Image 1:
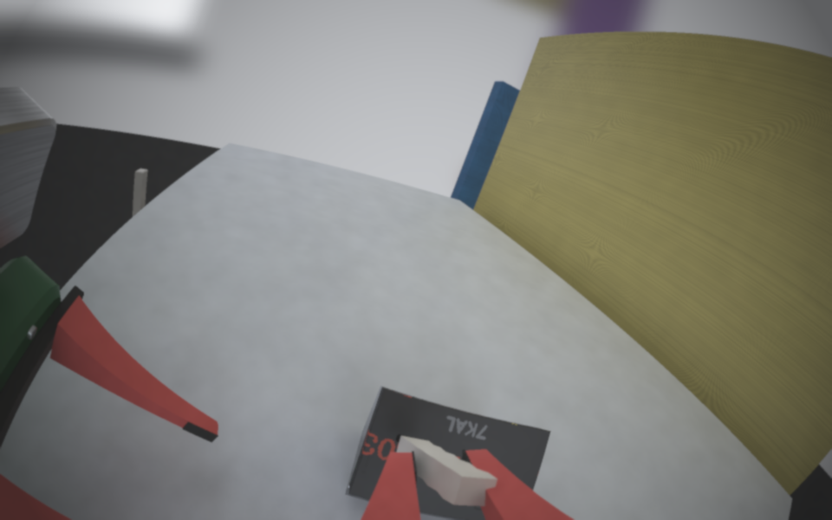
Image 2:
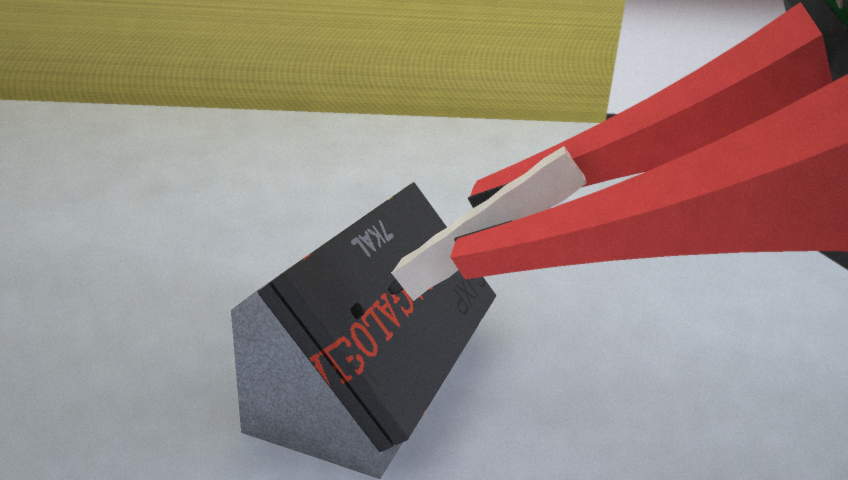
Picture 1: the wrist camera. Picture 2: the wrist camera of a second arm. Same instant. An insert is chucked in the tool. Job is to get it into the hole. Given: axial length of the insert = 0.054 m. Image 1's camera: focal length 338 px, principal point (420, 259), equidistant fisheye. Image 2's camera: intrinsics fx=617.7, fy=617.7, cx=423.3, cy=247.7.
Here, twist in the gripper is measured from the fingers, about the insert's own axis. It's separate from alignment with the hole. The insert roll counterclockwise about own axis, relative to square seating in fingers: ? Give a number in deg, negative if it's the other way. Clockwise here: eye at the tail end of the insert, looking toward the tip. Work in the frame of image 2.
-15

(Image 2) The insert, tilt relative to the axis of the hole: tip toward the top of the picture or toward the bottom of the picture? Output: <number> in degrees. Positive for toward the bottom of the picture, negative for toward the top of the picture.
+2

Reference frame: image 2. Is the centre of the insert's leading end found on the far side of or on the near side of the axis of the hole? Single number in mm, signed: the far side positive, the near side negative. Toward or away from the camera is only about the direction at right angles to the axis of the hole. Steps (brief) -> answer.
Image 2: tip at (390, 290), hole at (357, 310)
Image 1: tip at (407, 445), hole at (401, 439)
Let g be the gap along the axis, d the offset away from image 2's camera, and s the offset downward in image 2
s ≈ 0.1 mm
In image 2 it looks 9.7 mm out along the axis: 0.79 g + 0.62 d = 9.7
In image 1 it looks 3.5 mm out along the axis: 0.22 g + 0.82 d + 0.53 s = 3.5
Solving: g = 11.4 mm, d = 1.2 mm
So: +1.2

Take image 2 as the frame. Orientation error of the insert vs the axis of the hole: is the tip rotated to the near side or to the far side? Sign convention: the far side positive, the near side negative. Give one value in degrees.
-11

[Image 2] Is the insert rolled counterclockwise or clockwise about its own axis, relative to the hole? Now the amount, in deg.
Counterclockwise, 3 degrees

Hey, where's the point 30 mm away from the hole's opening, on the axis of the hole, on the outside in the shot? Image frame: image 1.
(412, 454)

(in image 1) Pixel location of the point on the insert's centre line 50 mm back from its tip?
(468, 487)

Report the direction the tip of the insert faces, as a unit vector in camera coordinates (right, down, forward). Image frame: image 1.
[-0.35, 0.27, 0.90]

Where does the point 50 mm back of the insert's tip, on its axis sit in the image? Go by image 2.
(559, 174)

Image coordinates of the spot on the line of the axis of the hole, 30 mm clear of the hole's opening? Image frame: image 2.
(443, 256)

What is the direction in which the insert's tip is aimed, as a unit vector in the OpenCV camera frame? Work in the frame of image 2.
[-0.77, 0.54, 0.33]

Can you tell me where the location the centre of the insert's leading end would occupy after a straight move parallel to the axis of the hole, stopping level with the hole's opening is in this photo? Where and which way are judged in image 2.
(360, 309)

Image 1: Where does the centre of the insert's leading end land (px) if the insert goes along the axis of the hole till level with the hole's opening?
(404, 440)

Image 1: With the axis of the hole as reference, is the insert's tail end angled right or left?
Right

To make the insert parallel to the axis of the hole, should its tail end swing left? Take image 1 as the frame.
Yes
